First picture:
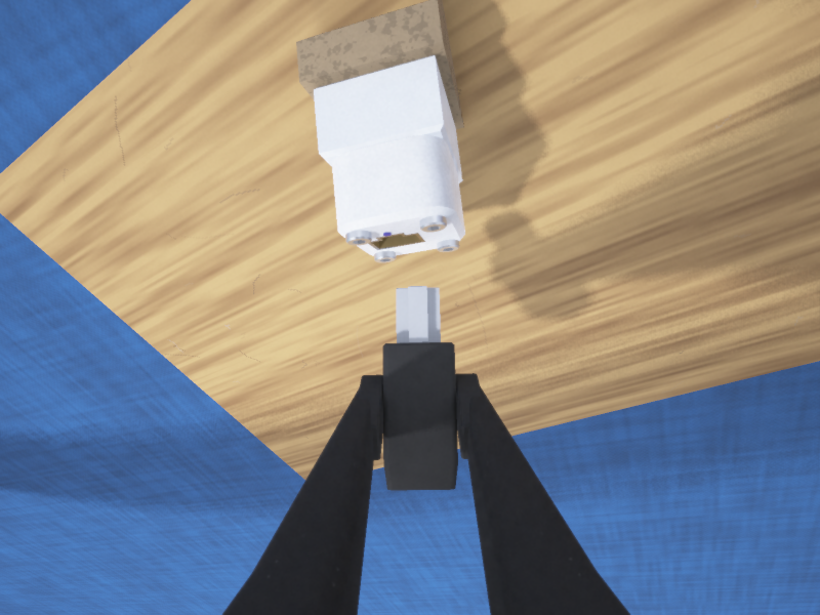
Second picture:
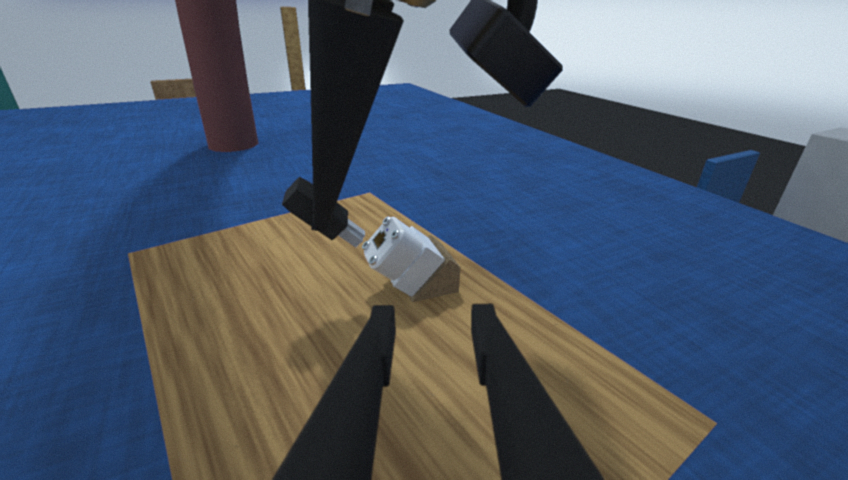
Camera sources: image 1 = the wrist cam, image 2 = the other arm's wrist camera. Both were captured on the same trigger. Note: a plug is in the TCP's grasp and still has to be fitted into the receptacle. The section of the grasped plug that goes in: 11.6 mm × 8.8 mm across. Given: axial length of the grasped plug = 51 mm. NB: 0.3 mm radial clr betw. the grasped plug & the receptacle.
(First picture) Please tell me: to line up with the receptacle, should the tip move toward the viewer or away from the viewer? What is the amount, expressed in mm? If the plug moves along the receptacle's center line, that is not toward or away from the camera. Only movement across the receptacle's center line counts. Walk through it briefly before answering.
The first picture: tip at (417, 289), receptacle at (396, 241)
The second picture: tip at (359, 239), receptacle at (378, 240)
Let g be the gap along the axis, d the offset away from the first picture's camera, and s the offset to the right in the first picture
s ≈ 4.2 mm
In the first picture it looks 13.5 mm out along the axis: 0.96 g + 0.29 d - 0.01 s = 13.5
In the second picture it looks 6.1 mm across the axis (down is positive): 0.88 d + 0.47 s = 6.1
Solving: g = 12.7 mm, d = 4.7 mm
Answer: 4.7 mm toward
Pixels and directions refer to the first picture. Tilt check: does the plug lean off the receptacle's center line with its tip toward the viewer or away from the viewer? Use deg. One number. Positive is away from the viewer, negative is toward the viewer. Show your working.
If it were straight, the plug would be seen about 80° from end-on
It's seen about 79° from end-on
Its back end leans 80 - 79 = 1° toward the viewer, so its tip points away from the viewer
Answer: 1
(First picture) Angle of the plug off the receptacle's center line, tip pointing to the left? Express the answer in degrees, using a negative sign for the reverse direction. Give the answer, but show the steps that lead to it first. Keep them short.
Tip at (417, 289)
50 mm back along its center line: (421, 480)
If it were straight, that would be at (438, 478)
The difference has a component of 17.7 px to the left
At about 3.86 px/mm, that's 17.7 / 3.86 = 4.6 mm
Its back end leans asin(4.6 / 50) = 5° that way, so its tip points to the right
Answer: -5
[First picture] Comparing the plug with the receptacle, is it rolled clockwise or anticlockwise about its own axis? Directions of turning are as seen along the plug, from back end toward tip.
clockwise
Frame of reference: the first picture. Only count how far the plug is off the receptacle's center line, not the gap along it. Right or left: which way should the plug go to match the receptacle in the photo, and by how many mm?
Left, 4.2 mm
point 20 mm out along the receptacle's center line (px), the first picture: (404, 315)
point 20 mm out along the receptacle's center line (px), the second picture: (355, 224)
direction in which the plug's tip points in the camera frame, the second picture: [0.68, 0.54, 0.50]
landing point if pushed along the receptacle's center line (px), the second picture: (374, 248)
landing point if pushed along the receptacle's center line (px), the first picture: (412, 244)
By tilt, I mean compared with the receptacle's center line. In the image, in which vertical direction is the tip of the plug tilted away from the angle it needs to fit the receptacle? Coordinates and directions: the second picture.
Down
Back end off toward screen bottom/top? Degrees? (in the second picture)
Toward screen top, 3°
